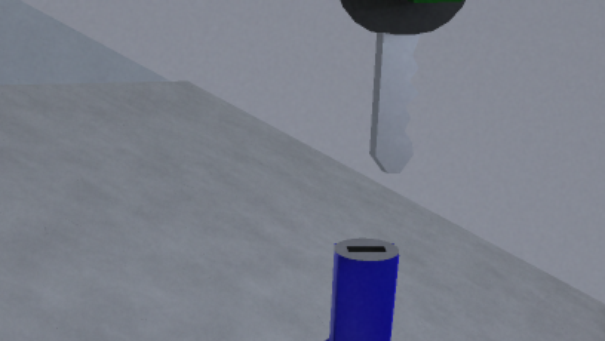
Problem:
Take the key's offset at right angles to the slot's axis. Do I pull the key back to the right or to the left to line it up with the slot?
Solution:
left

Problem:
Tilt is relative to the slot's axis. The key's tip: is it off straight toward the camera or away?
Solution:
Toward, by 5°.

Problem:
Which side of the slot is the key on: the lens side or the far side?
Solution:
the lens side
